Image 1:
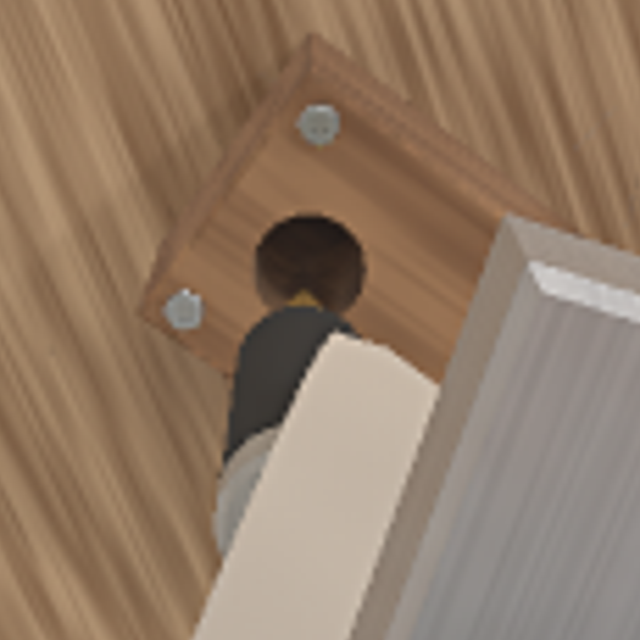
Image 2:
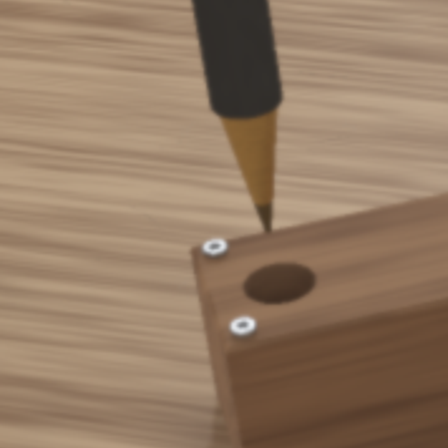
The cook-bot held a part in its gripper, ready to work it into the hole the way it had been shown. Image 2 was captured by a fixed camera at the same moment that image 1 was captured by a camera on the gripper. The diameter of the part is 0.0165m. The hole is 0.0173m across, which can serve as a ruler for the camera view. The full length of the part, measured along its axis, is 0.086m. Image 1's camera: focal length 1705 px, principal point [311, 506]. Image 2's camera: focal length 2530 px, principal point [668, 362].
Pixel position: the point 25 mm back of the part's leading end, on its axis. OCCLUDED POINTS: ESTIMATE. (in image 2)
[252, 138]
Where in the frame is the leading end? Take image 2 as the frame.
[268, 230]
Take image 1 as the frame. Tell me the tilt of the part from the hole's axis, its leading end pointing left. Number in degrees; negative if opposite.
0.2
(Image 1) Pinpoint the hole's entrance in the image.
[309, 270]
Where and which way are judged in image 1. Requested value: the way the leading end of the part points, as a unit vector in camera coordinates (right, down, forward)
[0.00, -0.38, 0.93]
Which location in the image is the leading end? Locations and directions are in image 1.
[303, 295]
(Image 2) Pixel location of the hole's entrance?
[279, 283]
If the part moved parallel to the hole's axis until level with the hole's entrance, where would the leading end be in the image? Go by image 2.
[276, 284]
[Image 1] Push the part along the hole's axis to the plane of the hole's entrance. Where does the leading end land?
[304, 268]
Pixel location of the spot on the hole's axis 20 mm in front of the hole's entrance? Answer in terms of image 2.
[268, 212]
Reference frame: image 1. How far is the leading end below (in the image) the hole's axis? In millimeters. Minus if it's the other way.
-0.2
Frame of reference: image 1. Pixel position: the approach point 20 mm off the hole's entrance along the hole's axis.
[308, 307]
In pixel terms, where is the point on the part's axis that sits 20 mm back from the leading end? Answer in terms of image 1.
[302, 335]
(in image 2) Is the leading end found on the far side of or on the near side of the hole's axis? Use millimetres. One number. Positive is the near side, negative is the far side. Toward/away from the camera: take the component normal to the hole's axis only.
0.3
